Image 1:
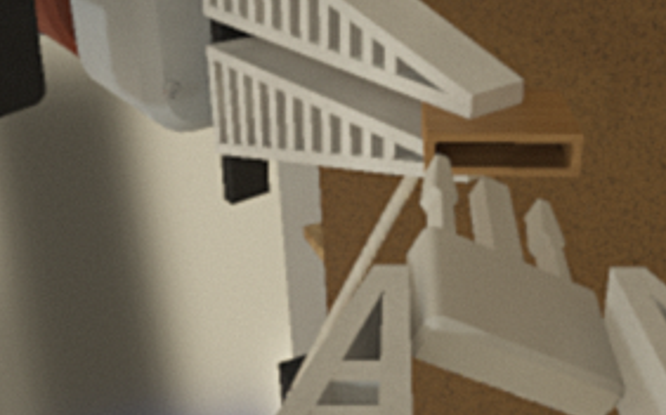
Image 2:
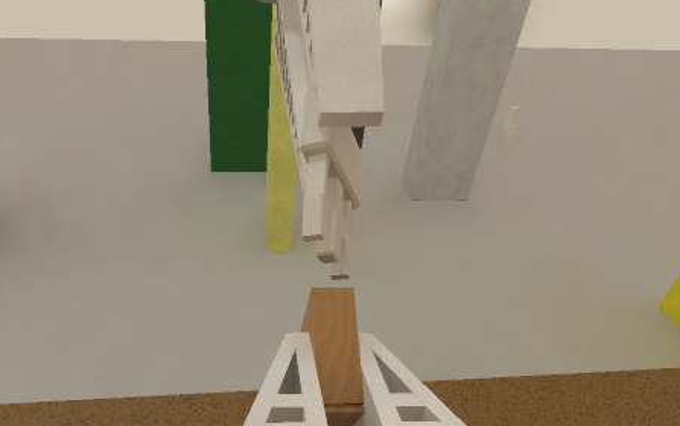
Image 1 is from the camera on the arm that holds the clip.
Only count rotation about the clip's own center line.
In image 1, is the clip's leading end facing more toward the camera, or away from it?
Away
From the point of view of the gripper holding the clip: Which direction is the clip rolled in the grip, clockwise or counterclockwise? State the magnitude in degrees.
Clockwise, 26°
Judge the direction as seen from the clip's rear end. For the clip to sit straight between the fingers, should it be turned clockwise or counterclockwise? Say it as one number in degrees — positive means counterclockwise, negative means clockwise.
+26
